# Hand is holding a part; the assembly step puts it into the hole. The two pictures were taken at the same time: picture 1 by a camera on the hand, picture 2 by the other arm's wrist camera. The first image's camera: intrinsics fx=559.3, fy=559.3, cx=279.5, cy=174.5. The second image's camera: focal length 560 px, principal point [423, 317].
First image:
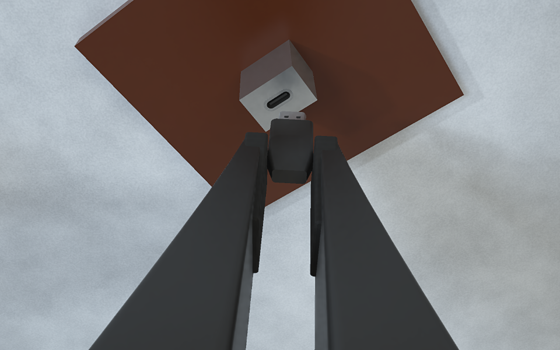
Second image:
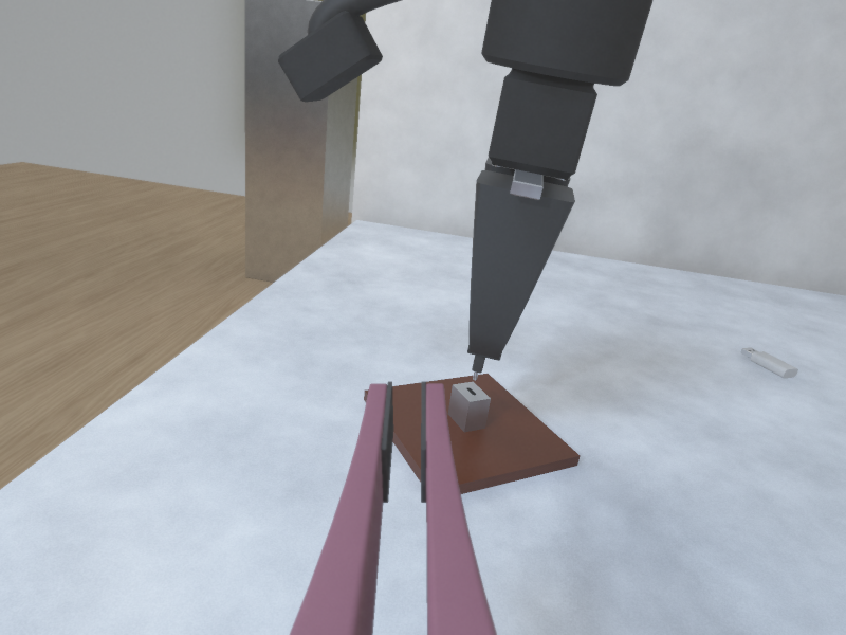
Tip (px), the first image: [292, 114]
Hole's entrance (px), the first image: [278, 100]
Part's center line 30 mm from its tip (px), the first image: [289, 175]
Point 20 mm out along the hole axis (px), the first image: [280, 132]
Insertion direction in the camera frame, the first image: [-0.03, -0.59, 0.81]
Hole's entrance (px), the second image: [471, 391]
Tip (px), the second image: [475, 376]
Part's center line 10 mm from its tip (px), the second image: [478, 362]
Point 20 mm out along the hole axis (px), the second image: [476, 361]
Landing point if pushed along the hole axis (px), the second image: [473, 388]
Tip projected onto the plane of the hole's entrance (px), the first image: [291, 102]

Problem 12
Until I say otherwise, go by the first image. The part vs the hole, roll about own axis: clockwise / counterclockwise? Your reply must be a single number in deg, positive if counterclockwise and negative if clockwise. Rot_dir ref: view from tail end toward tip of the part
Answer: -36

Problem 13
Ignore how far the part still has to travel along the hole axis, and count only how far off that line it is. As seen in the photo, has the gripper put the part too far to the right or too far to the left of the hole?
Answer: It has put it too far to the right.

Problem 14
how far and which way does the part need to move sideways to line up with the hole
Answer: 4.1 mm left

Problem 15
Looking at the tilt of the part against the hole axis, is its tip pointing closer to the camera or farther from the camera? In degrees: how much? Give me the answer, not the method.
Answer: Closer, 3°

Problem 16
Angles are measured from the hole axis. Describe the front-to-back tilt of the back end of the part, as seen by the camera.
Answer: Leaning away from the camera

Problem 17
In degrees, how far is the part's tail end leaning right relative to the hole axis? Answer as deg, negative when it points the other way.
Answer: -5

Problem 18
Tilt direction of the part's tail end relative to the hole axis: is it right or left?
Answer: Left

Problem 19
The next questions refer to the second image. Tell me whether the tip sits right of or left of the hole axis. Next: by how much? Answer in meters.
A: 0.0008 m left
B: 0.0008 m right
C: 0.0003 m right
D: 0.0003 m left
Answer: B
